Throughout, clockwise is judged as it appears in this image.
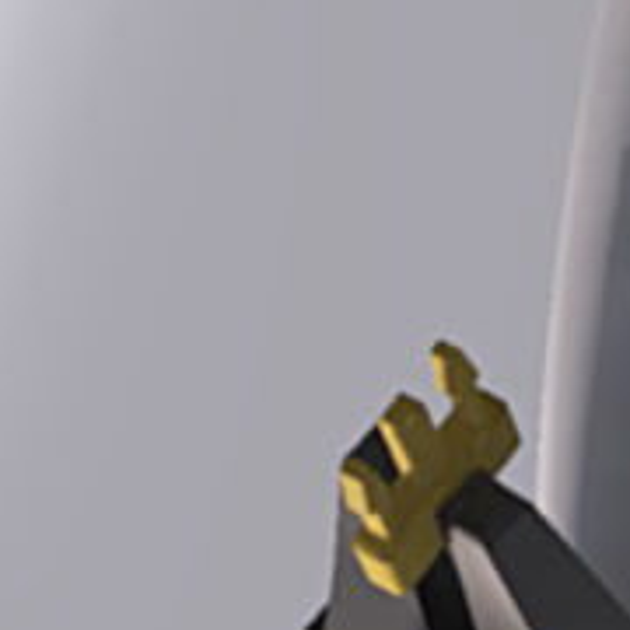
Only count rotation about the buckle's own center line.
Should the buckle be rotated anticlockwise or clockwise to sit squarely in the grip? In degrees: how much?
5° clockwise
